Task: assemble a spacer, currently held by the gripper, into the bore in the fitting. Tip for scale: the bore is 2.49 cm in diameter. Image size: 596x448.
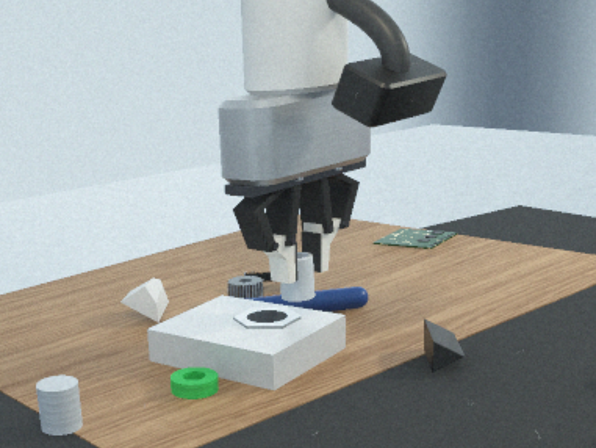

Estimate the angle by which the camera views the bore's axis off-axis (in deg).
71
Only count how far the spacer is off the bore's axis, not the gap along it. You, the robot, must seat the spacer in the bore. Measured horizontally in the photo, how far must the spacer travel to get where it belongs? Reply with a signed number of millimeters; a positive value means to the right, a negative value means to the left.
-19 mm
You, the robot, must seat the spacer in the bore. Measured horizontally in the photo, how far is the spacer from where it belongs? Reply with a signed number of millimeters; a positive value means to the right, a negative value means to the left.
+19 mm
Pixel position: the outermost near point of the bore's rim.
(266, 322)
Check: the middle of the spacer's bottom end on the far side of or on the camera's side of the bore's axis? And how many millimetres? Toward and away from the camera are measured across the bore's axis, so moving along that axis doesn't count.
Can't tell exactly from this view: somewhere between 1 mm to the camera's side and 12 mm to the far side. A closer look or another angle would help.
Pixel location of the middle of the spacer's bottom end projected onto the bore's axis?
(266, 301)
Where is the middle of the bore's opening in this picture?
(266, 316)
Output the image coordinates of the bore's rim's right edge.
(287, 315)
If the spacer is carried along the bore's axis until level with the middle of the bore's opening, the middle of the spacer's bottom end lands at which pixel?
(298, 311)
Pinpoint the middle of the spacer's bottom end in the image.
(298, 296)
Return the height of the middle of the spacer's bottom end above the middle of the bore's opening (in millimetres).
10
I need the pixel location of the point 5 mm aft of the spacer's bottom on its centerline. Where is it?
(297, 288)
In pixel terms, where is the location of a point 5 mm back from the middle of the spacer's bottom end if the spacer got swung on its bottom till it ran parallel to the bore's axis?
(297, 289)
